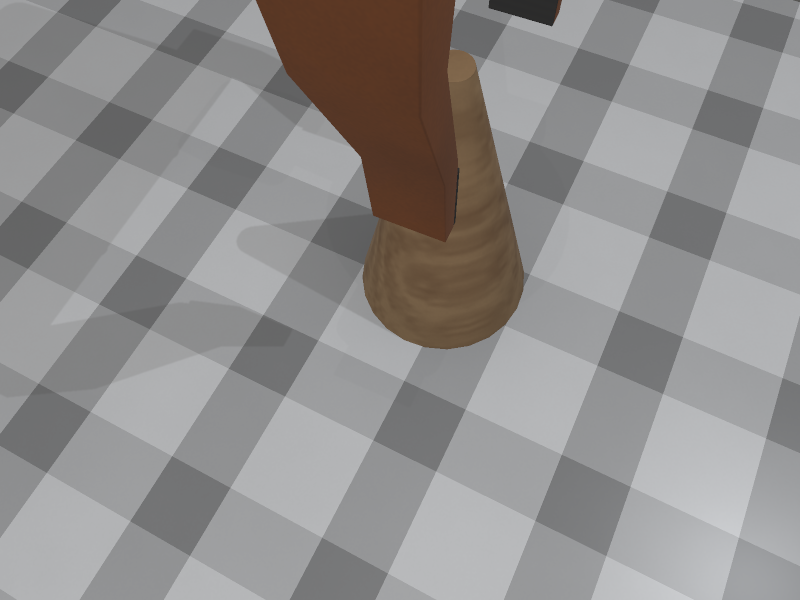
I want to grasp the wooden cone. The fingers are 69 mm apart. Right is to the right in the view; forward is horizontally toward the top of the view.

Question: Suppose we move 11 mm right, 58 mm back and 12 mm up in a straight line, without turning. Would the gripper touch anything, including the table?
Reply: No
